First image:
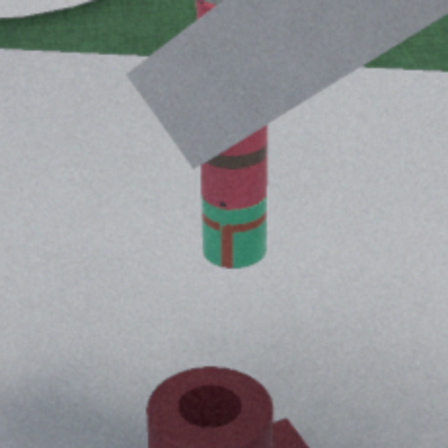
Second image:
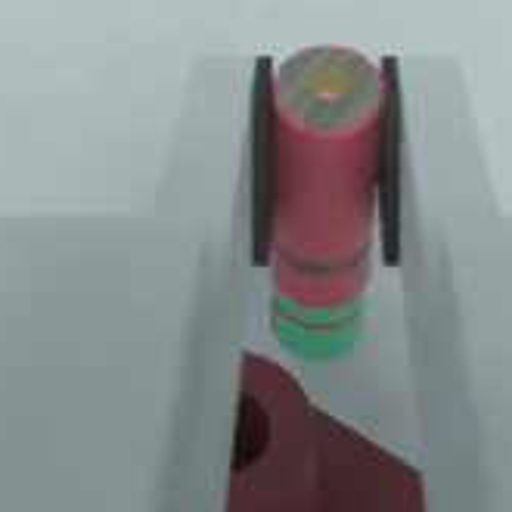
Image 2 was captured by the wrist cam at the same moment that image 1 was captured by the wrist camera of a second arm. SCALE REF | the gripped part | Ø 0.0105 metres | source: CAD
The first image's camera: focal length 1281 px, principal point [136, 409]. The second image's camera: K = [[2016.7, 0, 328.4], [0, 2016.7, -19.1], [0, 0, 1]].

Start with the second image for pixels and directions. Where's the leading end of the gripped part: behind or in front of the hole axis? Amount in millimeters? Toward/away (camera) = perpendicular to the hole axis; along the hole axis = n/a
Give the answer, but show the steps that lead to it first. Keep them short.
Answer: The second image: tip at [318, 320], hole at [224, 430]
The first image: tip at [234, 252], hole at [209, 406]
Let g be the gap along the axis, d the offset away from the second image's camera, and s the offset to the right in the second image
s ≈ 11.4 mm
In the second image it looks 10.6 mm out along the axis: 0.42 g + 0.91 d - 0.05 s = 10.6
In the first image it looks 25.2 mm out along the axis: 0.74 g + 0.32 d + 0.59 s = 25.2
Solving: g = 24.6 mm, d = 0.9 mm
Answer: behind, 0.9 mm
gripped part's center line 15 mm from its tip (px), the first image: [233, 172]
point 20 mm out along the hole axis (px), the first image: [208, 313]
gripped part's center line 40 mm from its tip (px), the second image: [327, 112]
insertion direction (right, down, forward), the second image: [0.00, 0.60, 0.80]
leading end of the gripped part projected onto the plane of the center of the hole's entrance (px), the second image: [319, 416]
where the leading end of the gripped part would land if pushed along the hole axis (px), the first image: [234, 365]
